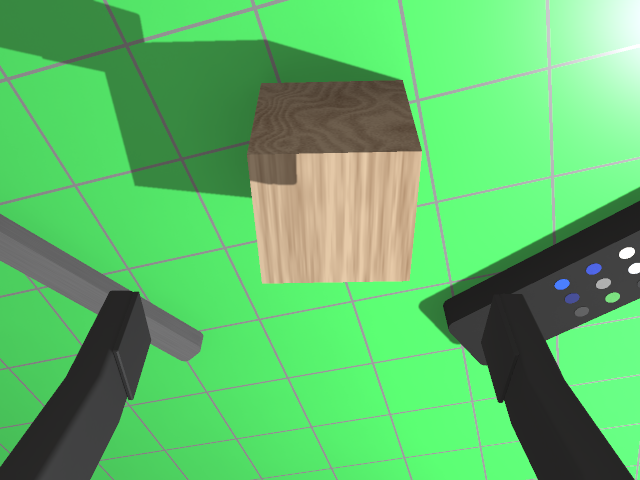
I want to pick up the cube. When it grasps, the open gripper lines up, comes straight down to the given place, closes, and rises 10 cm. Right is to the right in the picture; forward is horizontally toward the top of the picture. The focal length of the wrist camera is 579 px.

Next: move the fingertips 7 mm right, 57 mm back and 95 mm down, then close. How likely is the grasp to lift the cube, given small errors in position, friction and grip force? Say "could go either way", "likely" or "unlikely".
unlikely

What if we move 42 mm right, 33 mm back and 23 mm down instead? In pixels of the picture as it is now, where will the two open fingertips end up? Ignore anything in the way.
(306, 336) and (580, 339)

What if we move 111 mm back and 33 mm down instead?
(211, 440) and (423, 442)
